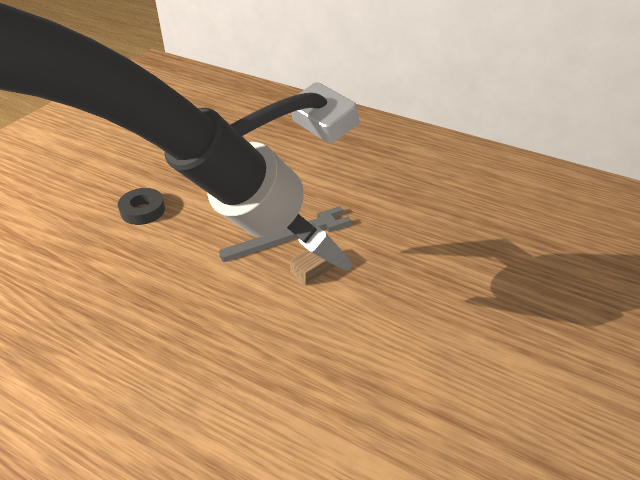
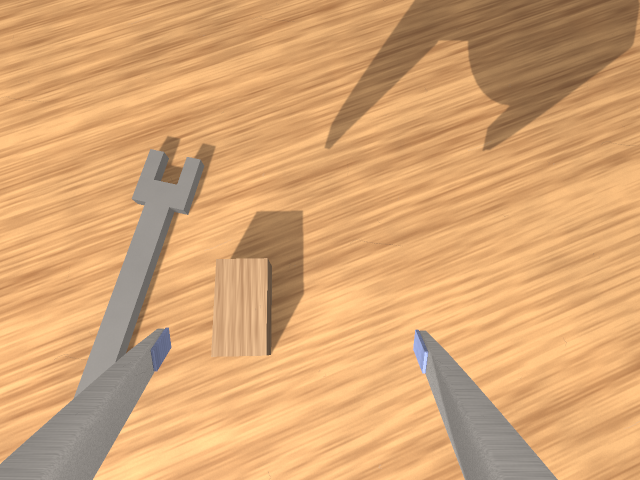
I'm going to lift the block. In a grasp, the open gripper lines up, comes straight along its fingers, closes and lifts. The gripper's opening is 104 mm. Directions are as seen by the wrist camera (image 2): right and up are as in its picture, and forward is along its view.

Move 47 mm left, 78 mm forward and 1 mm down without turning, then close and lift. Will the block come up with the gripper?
Yes
